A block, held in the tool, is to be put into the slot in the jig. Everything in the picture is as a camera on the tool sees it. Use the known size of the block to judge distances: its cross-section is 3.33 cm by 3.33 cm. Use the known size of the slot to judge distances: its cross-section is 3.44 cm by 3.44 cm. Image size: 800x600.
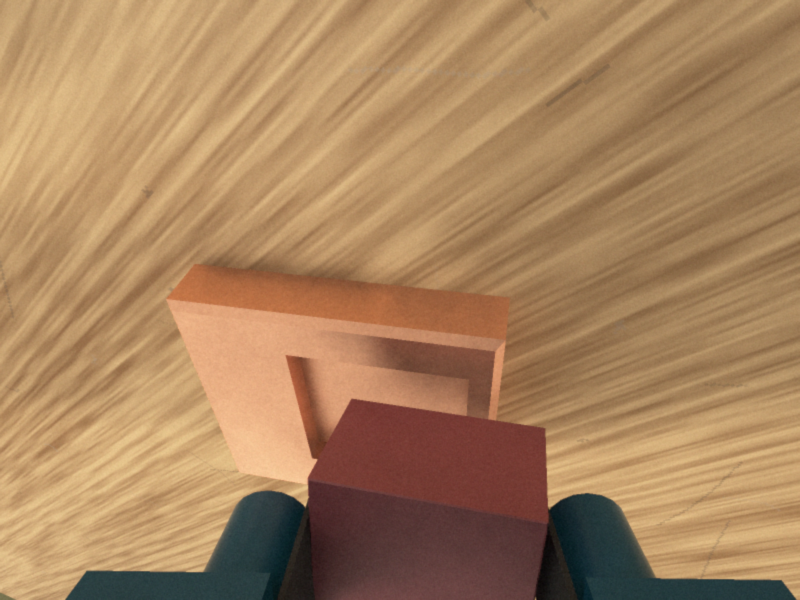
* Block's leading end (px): (439, 488)
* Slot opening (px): (380, 424)
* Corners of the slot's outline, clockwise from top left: (285, 354), (468, 379), (462, 483), (312, 458)
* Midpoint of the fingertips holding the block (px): (426, 533)
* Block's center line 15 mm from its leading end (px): (425, 554)
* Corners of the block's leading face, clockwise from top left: (351, 397), (545, 427), (522, 573), (352, 539)
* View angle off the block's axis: 42°
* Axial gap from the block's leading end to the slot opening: 12 mm
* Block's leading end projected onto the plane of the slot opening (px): (449, 435)
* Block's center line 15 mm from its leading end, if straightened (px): (425, 572)
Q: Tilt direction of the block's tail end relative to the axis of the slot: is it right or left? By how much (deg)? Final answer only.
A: 3° left
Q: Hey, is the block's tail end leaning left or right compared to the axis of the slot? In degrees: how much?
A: 3° left
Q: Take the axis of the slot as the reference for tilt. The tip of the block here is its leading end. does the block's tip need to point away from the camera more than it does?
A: no
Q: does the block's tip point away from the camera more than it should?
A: yes
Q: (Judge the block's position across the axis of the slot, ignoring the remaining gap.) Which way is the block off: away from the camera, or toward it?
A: toward
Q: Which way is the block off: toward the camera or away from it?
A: Toward the camera, 2 mm.
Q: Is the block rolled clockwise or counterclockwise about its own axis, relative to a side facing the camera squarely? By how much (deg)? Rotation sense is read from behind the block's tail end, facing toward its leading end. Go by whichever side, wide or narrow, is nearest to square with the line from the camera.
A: 7° counterclockwise
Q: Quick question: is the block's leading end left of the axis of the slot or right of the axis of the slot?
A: Right
